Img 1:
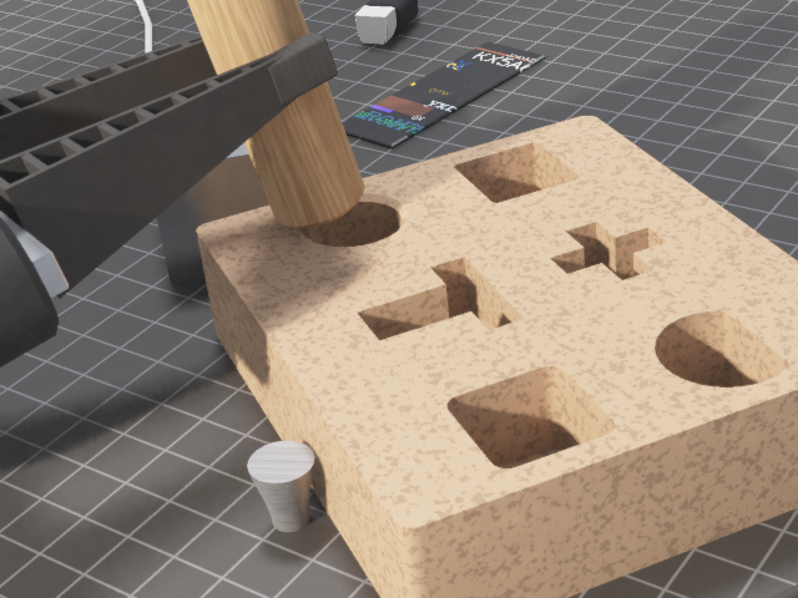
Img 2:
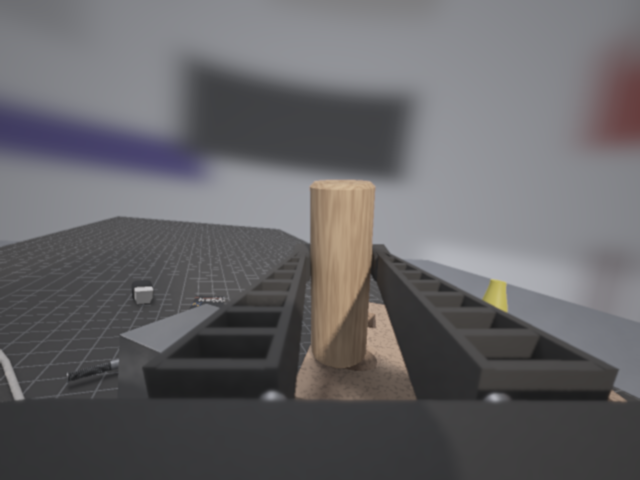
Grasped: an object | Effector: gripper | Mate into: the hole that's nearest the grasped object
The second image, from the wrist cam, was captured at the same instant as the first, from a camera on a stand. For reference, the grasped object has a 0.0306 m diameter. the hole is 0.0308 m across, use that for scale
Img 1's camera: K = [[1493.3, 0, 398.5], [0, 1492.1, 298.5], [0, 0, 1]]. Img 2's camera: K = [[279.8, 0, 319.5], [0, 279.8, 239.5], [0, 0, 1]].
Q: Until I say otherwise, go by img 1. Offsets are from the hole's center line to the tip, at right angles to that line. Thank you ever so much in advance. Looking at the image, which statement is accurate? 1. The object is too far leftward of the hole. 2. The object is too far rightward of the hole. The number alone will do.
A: 1
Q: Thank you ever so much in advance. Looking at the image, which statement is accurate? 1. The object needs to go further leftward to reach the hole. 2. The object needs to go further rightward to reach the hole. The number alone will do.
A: 2
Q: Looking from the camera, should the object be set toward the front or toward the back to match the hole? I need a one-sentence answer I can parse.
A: It should be set toward the front.
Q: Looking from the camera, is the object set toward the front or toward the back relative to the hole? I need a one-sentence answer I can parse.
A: It is set toward the back.
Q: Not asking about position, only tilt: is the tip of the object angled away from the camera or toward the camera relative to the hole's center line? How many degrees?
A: toward, 1°
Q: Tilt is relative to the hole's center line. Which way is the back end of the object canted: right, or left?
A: It's canted left.
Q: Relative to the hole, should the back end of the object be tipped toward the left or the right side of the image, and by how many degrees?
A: Toward the right side, 12 degrees
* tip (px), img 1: x=321, y=205
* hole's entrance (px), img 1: x=353, y=219
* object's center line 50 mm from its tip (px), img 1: x=268, y=66
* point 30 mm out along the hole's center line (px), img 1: x=342, y=134
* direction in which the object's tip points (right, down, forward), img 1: [0.30, 0.81, 0.51]
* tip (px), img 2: x=338, y=351
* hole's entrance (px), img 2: x=351, y=353
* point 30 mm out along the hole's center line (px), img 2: x=358, y=304
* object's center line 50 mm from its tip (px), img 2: x=340, y=267
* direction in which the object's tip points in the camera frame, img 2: [0.00, 0.96, 0.28]
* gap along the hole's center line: 4.1 mm
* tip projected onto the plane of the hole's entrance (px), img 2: x=337, y=357
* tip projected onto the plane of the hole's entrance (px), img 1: x=322, y=216
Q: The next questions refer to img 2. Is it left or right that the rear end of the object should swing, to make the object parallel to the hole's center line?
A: right
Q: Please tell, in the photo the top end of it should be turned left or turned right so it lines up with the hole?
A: right
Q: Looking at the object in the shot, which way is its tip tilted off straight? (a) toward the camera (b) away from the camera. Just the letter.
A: b
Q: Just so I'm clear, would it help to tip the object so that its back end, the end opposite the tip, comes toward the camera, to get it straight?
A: No
